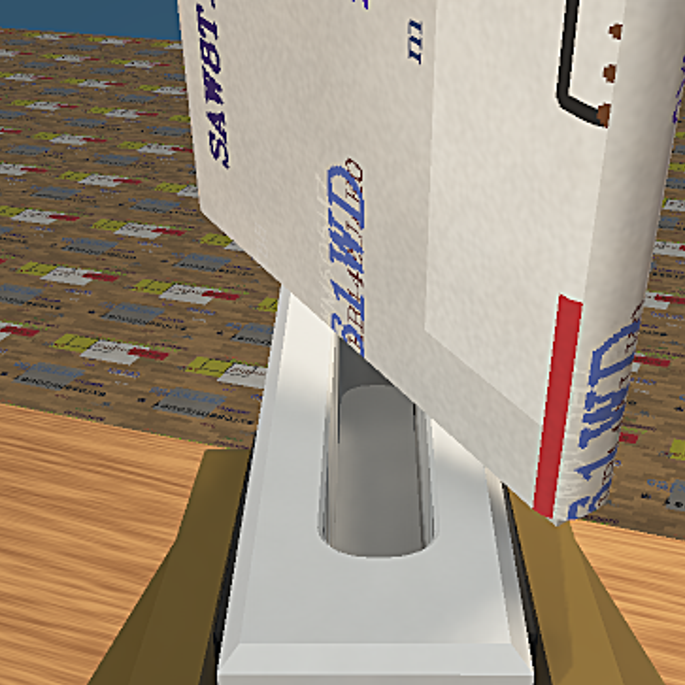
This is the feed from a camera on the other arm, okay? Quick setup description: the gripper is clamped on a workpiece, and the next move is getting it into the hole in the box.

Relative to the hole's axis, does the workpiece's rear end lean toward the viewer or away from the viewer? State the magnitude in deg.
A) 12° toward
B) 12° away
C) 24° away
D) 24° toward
A

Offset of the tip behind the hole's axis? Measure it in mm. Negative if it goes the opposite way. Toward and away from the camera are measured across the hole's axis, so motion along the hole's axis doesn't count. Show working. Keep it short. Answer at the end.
Tip at [375, 335], hole at [377, 373]
Gap along the axis ≈ 5.8 mm
Pushed straight in, it lands at [375, 390]
Its miss has a component of 16.2 px toward the viewer
Scale that way ≈ 4.7 px/mm
Offset = 16.2 / 4.7 = 3.4 mm
Answer: -3.4

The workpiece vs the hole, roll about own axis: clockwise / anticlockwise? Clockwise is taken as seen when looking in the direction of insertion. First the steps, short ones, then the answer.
Across its tip, its midline runs from [353, 344] to [396, 326]
Matched to the hole, that would run from [348, 335] to [401, 335]
So it's rolled about 35° anticlockwise
Answer: anticlockwise

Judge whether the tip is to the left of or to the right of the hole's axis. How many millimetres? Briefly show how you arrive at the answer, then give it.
Tip at [375, 335], hole at [377, 373]
Gap along the axis ≈ 5.8 mm
Pushed straight in, it lands at [375, 390]
Its miss has a component of 2.3 px to the left
Scale that way ≈ 10.22 px/mm
Offset = 2.3 / 10.22 = 0.2 mm
Answer: left, 0.2 mm

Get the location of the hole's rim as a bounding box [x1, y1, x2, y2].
[323, 258, 433, 552]

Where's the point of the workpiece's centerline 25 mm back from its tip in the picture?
[375, 85]
